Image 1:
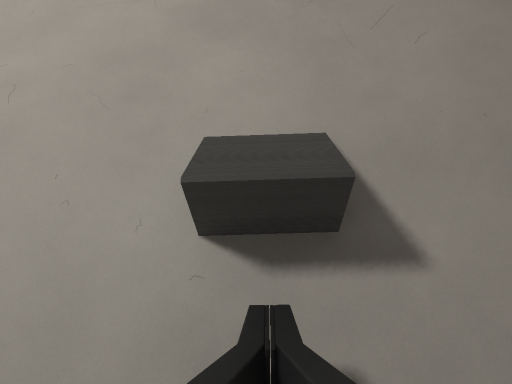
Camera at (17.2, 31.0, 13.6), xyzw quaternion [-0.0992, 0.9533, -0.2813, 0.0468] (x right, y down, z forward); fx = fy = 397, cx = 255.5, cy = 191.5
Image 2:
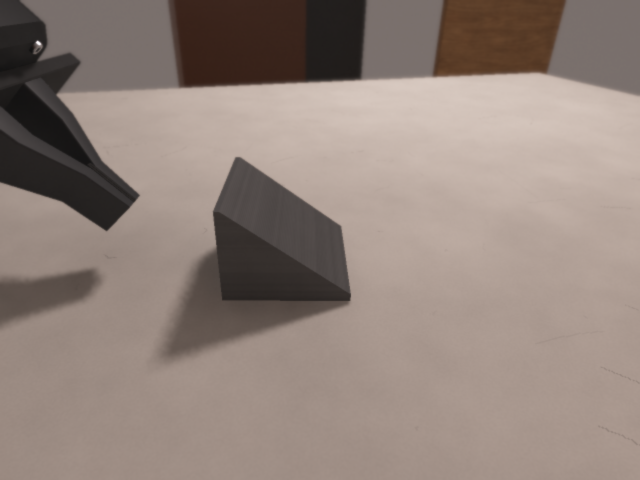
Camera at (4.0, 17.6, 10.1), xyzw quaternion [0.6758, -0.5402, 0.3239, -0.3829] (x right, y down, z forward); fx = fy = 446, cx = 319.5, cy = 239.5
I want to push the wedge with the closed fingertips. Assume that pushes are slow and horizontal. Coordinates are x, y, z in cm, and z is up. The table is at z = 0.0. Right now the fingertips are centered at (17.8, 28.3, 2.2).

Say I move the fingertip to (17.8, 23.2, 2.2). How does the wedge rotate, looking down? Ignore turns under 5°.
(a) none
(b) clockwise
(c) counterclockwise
c

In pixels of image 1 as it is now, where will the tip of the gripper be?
(299, 183)

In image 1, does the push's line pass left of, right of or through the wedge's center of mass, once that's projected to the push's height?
Right of it
